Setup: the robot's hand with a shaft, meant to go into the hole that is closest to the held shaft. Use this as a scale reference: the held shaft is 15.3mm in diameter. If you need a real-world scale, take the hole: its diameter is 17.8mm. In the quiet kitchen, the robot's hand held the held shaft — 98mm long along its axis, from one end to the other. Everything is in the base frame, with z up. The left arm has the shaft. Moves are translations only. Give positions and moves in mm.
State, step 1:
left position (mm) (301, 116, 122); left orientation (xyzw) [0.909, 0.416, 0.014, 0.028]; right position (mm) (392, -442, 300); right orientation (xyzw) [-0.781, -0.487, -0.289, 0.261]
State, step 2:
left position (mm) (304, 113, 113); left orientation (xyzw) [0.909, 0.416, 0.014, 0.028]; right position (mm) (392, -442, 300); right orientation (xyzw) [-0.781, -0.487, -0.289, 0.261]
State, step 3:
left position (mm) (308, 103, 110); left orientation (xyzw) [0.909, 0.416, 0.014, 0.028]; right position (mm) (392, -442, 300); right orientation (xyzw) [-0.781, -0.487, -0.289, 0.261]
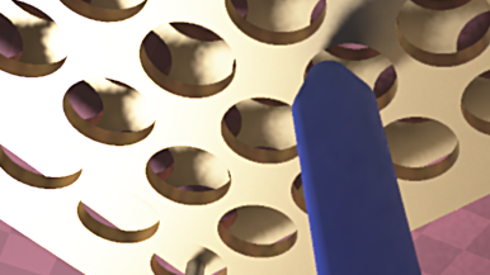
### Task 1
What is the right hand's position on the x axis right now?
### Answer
392

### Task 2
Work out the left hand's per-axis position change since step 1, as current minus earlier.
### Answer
(7, -13, -12)

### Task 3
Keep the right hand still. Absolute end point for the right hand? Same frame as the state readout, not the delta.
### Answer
(392, -442, 300)

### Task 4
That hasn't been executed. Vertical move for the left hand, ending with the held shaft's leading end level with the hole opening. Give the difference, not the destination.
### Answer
(0, 0, -1)
